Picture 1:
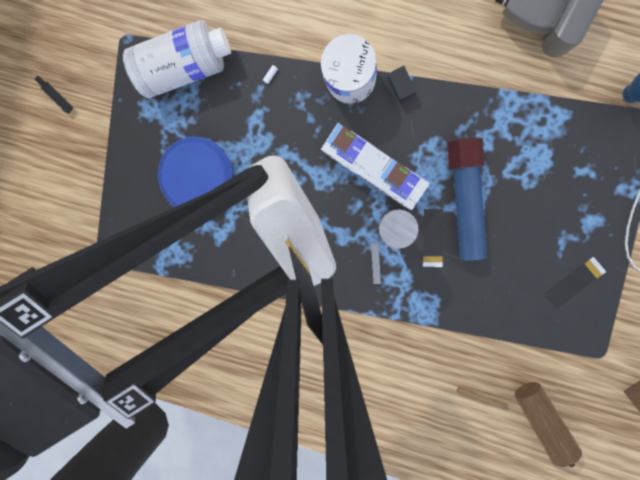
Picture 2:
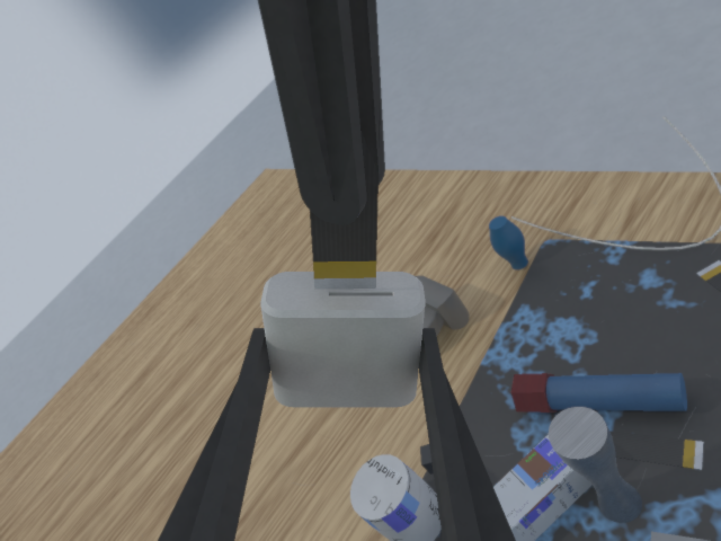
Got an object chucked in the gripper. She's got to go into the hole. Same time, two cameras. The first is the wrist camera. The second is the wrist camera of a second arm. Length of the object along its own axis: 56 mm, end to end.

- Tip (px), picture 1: (296, 248)
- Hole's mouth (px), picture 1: (298, 257)
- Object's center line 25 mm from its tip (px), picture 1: (305, 284)
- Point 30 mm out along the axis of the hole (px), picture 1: (309, 301)
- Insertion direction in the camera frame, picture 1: [-0.18, -0.54, 0.82]
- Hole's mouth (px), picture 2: (361, 293)
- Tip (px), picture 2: (345, 288)
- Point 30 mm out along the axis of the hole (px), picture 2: (361, 205)
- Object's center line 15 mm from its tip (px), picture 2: (344, 246)
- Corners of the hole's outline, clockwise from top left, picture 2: (329, 291), (392, 291), (393, 295), (329, 295)
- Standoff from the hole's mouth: 1 mm
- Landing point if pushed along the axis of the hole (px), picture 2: (345, 290)
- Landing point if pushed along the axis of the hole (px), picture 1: (296, 247)
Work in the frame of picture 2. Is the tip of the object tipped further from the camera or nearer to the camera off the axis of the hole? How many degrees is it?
0°
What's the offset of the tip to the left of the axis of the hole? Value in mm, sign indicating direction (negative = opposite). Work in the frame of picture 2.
5
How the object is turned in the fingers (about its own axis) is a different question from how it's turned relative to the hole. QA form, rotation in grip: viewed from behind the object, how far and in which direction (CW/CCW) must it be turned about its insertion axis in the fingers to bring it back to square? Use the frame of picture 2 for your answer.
26° CW
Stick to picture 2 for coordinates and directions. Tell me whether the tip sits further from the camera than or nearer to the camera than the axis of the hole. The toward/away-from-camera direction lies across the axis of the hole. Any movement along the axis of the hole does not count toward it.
Further
